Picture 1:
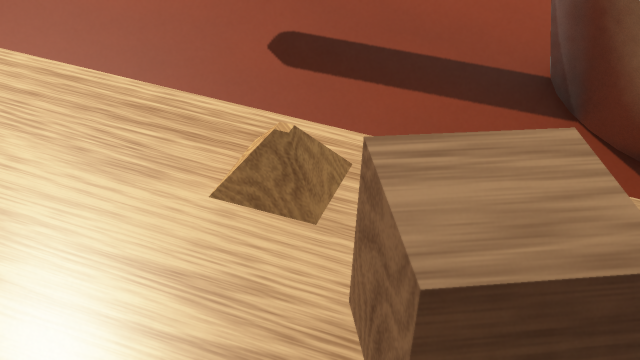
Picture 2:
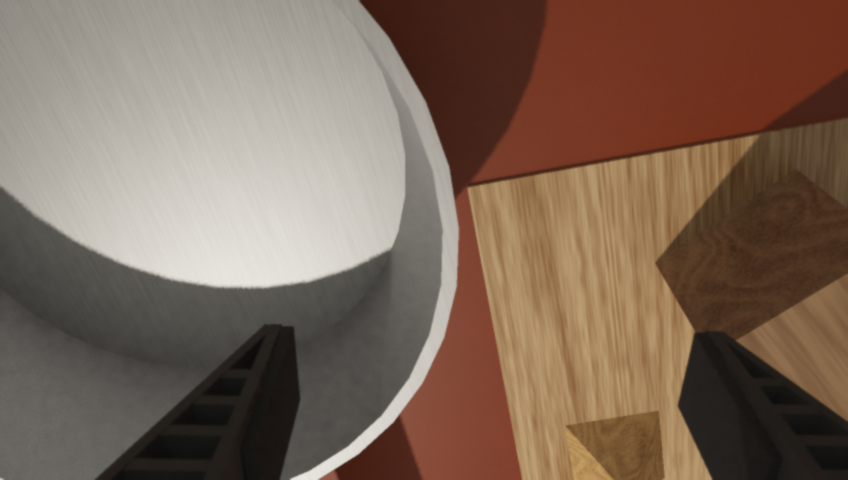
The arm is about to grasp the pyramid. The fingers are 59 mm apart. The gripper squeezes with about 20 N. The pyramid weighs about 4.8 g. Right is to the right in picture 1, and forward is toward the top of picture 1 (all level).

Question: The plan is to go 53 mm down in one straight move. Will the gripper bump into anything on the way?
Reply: No
